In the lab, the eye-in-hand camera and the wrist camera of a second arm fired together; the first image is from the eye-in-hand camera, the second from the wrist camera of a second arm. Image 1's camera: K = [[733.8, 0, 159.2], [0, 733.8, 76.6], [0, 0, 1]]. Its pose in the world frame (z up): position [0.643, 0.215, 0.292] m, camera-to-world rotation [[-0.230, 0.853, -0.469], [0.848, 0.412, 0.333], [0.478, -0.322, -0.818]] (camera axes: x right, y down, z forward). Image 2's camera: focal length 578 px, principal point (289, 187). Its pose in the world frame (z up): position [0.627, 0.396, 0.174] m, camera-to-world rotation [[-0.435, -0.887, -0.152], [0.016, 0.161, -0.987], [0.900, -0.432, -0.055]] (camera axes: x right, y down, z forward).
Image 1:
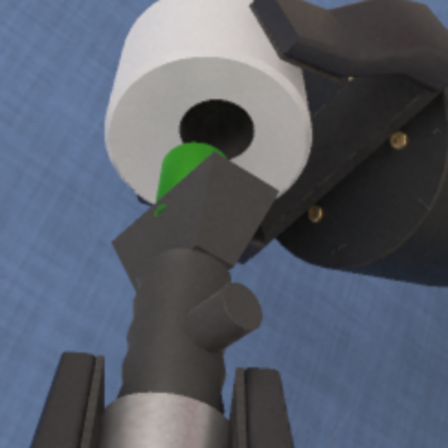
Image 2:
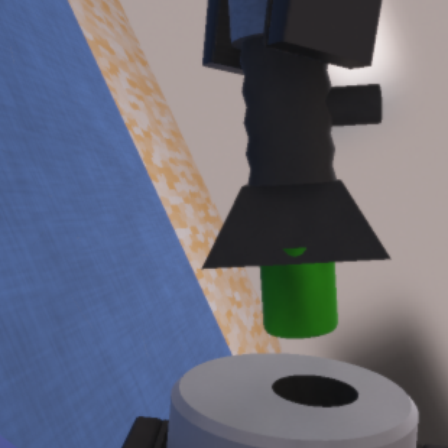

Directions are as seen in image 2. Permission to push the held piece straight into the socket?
No. Swing the held piece's back end 8° right and 3° farther from the camera, pivoting on its leading end. Shift the held piece 3.9 mm right and 2.3 mm closer to the camera. Then push it straight in.
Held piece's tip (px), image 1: (196, 166)
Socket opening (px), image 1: (216, 131)
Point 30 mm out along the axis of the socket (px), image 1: (214, 217)
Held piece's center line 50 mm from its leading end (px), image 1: (172, 380)
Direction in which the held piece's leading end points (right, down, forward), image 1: [0.12, -0.62, 0.78]
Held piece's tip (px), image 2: (301, 327)
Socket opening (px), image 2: (315, 389)
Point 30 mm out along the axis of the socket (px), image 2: (327, 241)
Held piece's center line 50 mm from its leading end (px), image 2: (286, 82)
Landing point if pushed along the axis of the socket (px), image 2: (296, 383)
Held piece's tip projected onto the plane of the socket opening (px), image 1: (198, 136)
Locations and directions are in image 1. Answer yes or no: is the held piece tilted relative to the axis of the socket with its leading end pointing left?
No
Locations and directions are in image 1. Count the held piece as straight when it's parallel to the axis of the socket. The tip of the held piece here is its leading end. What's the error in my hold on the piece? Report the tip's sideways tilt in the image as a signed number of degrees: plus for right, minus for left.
2°
